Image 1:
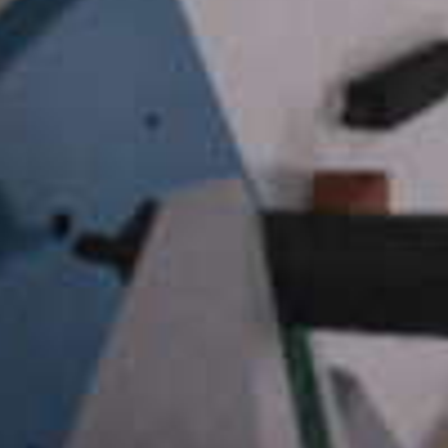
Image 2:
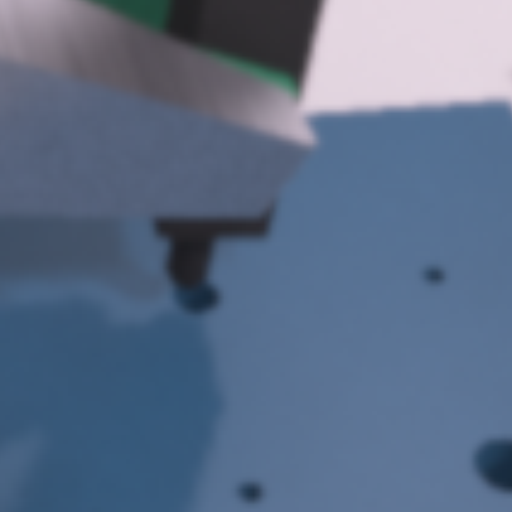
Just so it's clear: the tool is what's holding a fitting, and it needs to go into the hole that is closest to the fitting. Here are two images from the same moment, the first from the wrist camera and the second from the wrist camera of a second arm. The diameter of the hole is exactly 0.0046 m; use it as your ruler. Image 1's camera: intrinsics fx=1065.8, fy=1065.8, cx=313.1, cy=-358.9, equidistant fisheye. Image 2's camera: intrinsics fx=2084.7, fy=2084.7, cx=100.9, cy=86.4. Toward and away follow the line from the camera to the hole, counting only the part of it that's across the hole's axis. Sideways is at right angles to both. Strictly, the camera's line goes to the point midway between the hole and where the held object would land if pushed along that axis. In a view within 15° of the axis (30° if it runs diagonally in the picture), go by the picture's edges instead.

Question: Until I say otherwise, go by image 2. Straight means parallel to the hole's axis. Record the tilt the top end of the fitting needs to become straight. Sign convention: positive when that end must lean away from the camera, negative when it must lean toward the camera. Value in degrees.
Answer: -3°
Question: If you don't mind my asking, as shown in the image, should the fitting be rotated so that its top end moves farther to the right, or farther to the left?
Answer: Its top end should move 4° farther to the left.
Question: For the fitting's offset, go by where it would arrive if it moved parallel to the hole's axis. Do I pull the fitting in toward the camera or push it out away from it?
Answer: Push it out away from the camera, 1.6 mm.
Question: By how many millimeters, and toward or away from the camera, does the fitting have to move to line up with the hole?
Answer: 1.6 mm away from the camera.
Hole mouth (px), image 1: (61, 226)
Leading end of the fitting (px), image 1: (79, 246)
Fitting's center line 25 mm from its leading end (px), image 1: (236, 264)
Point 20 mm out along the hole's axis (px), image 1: (176, 254)
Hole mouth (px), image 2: (196, 295)
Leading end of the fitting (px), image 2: (185, 278)
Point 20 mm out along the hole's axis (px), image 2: (213, 147)
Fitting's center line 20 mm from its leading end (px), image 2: (219, 119)
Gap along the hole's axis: 3.9 mm
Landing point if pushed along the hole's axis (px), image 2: (181, 305)
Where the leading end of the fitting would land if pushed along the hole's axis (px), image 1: (58, 240)
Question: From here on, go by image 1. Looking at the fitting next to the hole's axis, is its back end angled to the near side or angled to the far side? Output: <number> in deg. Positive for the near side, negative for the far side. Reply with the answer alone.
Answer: -1
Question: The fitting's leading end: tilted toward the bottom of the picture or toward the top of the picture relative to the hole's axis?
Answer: Down
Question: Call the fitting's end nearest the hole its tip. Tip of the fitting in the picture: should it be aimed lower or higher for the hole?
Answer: higher
